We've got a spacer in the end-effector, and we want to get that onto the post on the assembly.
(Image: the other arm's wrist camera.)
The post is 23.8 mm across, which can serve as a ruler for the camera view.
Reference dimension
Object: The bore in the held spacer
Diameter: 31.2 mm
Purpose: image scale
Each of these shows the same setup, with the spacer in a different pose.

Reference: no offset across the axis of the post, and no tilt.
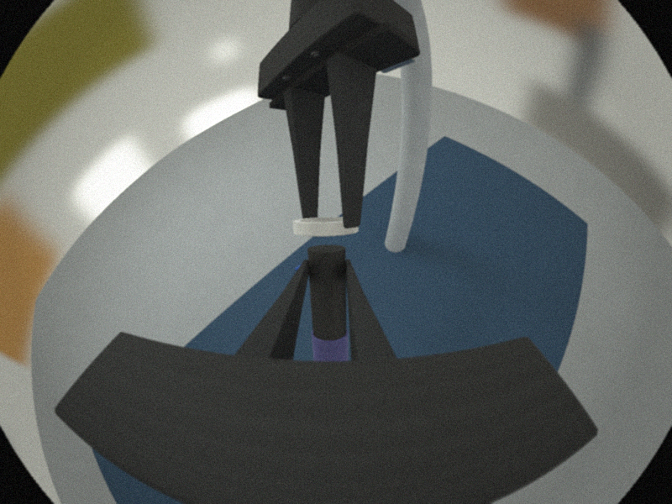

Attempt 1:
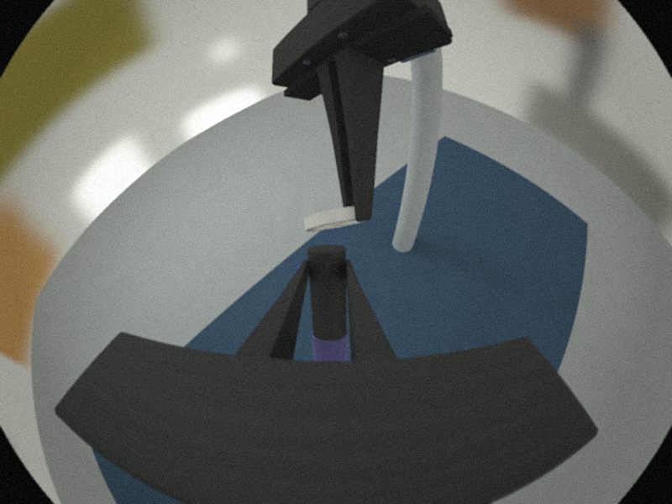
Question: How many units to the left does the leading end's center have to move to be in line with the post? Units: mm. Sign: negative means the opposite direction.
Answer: 7
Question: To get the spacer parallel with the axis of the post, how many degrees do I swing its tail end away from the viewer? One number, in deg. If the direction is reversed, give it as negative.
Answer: -11

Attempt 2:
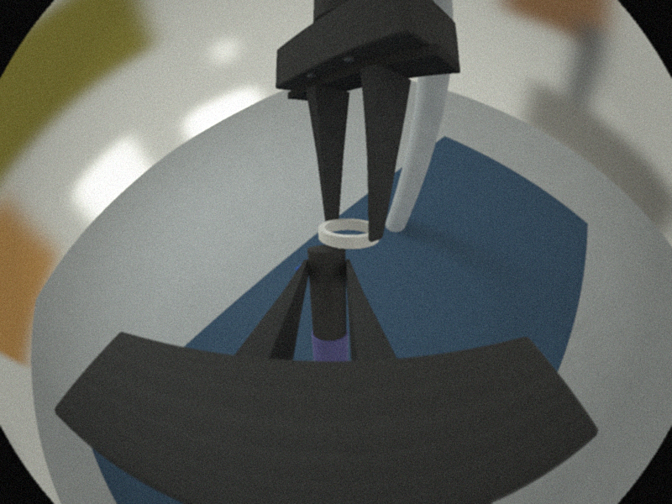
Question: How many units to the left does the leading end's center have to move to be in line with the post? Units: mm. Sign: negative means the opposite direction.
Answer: 15
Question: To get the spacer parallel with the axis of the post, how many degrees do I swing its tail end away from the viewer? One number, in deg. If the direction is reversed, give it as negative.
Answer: 11
